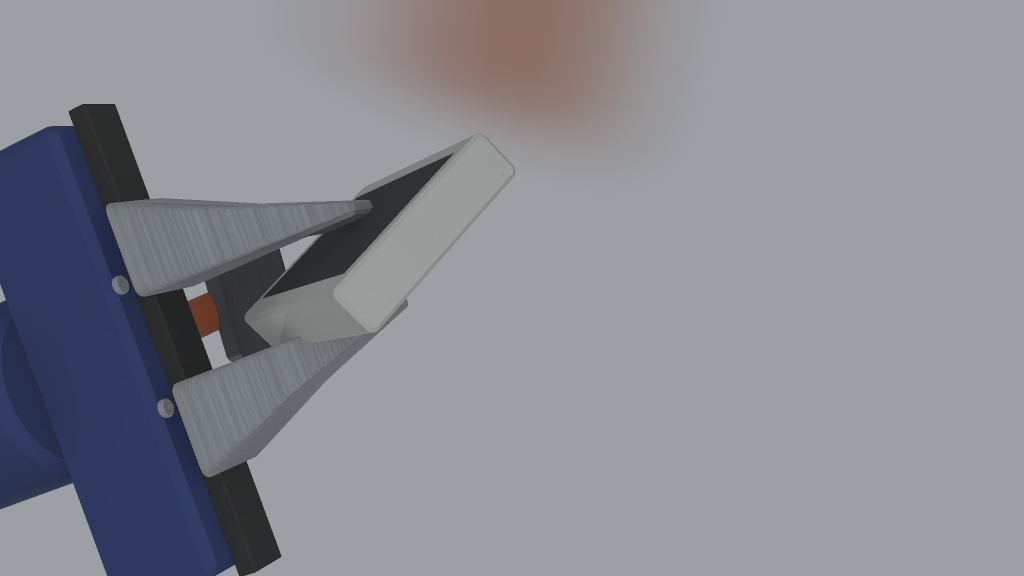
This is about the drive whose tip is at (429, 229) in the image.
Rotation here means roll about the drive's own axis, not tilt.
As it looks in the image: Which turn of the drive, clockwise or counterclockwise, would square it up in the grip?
clockwise
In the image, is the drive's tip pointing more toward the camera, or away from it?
toward
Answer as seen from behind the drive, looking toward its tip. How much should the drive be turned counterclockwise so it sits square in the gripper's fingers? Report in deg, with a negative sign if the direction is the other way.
+28
